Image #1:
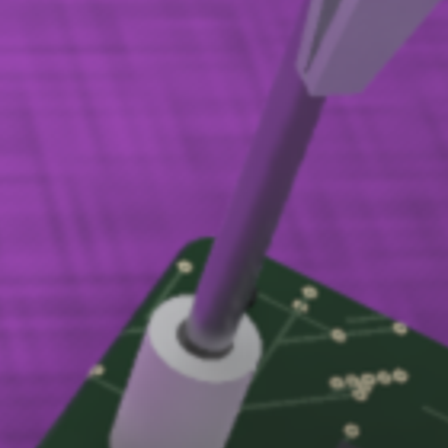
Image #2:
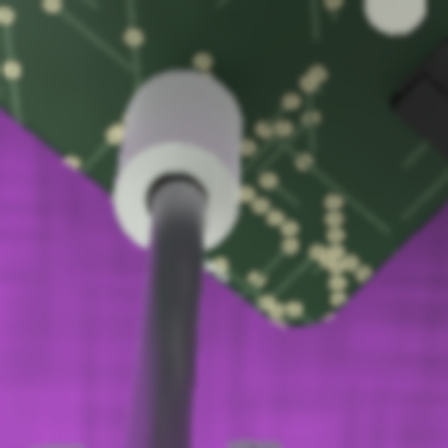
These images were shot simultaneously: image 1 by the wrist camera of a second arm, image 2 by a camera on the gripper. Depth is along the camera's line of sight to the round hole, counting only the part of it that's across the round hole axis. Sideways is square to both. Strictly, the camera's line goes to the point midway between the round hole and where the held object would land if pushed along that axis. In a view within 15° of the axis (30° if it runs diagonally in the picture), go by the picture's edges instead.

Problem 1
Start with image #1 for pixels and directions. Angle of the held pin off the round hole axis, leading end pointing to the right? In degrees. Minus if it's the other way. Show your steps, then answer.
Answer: Leading end at (209, 331)
30 mm back along its center line: (297, 96)
If it were straight, that would be at (298, 96)
The difference has a component of 0.6 px to the left
At about 12.34 px/mm, that's 0.6 / 12.34 = 0.0 mm
Its rear end leans asin(0.0 / 30) = 0° that way
=> 0

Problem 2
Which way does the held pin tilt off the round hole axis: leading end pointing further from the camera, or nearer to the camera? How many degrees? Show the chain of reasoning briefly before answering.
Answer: If it were straight, the held pin would be seen about 44° from end-on
It's seen about 44° from end-on
Its rear end leans 44 - 44 = 0°
=> 0°
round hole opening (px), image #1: (205, 337)
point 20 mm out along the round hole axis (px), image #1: (261, 188)
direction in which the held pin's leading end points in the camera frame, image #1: [-0.08, 0.66, 0.75]
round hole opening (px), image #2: (176, 200)
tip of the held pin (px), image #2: (179, 206)
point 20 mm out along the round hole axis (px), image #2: (166, 309)
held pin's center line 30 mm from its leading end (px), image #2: (163, 384)
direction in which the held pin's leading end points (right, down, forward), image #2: [-0.07, -0.48, 0.87]
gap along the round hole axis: 1.3 mm
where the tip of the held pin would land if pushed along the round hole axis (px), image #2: (180, 200)
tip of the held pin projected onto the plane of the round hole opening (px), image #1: (206, 340)

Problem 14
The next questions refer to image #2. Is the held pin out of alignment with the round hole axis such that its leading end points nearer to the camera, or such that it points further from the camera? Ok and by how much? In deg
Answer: 0°
